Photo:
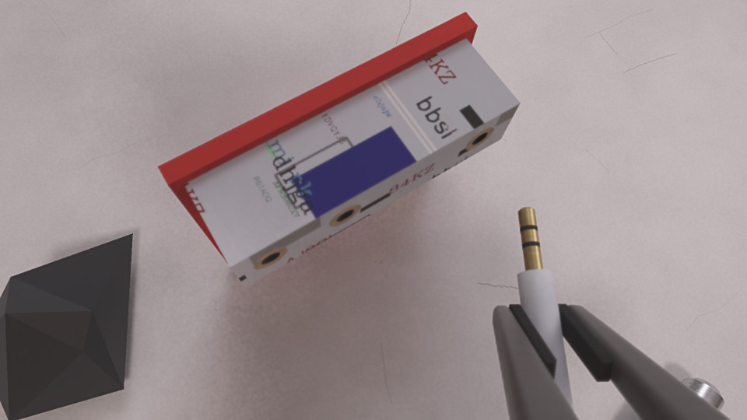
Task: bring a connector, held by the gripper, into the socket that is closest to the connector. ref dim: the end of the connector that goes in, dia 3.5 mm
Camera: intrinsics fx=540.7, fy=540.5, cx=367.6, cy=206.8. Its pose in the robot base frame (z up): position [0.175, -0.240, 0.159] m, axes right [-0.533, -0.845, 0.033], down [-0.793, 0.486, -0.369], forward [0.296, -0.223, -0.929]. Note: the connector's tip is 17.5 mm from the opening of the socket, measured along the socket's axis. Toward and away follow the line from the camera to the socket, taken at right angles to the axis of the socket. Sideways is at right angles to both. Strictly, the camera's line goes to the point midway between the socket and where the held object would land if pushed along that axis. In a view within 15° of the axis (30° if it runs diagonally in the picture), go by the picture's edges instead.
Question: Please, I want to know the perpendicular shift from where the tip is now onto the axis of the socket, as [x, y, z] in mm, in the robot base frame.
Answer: [0.0, -0.2, 2.8]
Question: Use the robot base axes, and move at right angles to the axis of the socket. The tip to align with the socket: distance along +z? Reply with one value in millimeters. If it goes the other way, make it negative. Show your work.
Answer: Move right ≈ 1.4 mm, along [0.00, -0.89, 0.46]
Move farther from the camera ≈ -2.4 mm, along [0.00, -0.46, -0.89]
z: 1.4 × 0.46 + -2.4 × -0.89 = 2.8 mm
Answer: 2.8
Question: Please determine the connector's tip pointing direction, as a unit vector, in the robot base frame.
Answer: [0.85, -0.52, -0.02]
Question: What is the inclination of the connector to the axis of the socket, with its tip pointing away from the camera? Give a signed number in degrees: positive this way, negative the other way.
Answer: 17
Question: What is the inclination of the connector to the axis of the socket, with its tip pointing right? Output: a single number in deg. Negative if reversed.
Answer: 27
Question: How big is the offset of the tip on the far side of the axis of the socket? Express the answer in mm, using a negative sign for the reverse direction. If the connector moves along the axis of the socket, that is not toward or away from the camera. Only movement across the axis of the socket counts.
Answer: 2.4
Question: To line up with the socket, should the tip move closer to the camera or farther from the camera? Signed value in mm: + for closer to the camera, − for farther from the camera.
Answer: 2.4
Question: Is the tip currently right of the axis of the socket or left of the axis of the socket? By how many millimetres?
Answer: 1.4 mm left
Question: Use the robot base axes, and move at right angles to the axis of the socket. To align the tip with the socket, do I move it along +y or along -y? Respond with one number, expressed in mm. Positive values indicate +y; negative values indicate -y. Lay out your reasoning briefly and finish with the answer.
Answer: Move right ≈ 1.4 mm, along [0.00, -0.89, 0.46]
Move farther from the camera ≈ -2.4 mm, along [0.00, -0.46, -0.89]
y: 1.4 × -0.89 + -2.4 × -0.46 = -0.1 mm
Answer: -0.1
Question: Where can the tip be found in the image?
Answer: (525, 209)
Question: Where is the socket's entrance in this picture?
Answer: (479, 138)
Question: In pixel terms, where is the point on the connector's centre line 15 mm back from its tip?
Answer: (535, 278)
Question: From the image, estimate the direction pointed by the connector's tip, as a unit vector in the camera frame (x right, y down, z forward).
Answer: [-0.01, -0.92, 0.39]
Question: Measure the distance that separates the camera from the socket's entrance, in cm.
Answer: 11.9 cm
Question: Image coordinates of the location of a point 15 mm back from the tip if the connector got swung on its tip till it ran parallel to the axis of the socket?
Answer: (572, 268)
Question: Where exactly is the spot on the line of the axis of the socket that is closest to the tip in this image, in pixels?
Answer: (530, 203)
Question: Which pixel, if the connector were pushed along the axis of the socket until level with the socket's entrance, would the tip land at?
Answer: (476, 145)
